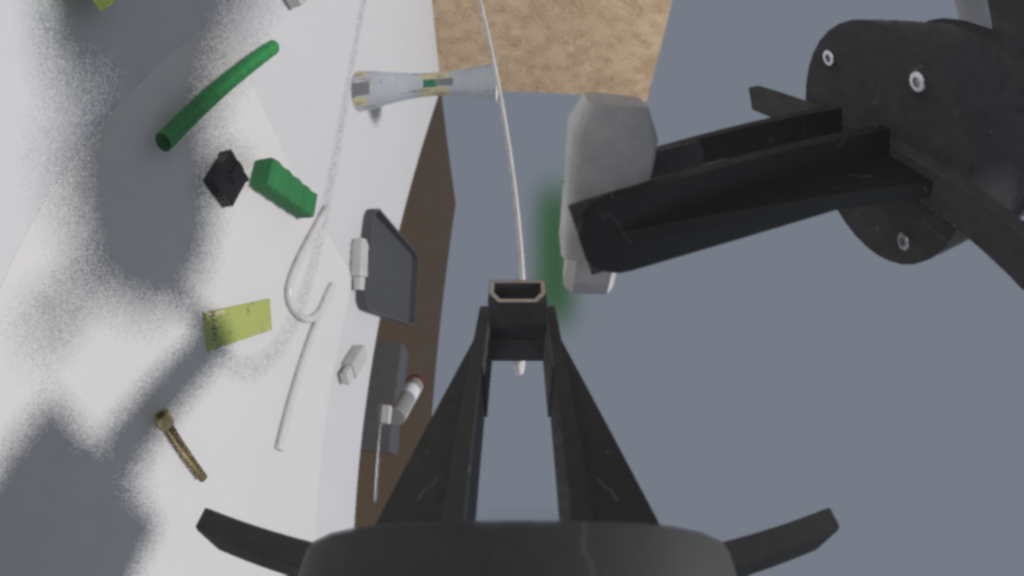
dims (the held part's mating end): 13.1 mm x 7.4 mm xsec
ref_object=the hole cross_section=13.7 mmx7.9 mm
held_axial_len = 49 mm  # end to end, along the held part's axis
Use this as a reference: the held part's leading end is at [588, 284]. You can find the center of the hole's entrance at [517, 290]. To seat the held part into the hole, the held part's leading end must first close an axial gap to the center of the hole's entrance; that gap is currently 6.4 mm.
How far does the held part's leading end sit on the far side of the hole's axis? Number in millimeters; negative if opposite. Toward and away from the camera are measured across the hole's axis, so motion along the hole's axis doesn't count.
-3.8
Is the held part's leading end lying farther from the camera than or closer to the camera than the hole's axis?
closer
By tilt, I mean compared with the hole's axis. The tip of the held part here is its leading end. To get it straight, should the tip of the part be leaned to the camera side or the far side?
Lean it 7.5° to the camera side.
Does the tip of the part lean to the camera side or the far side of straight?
It leans to the far side, by 7.5°.
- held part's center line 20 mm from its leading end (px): [598, 221]
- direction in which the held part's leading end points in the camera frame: [0.00, 0.71, 0.70]
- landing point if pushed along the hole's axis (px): [585, 303]
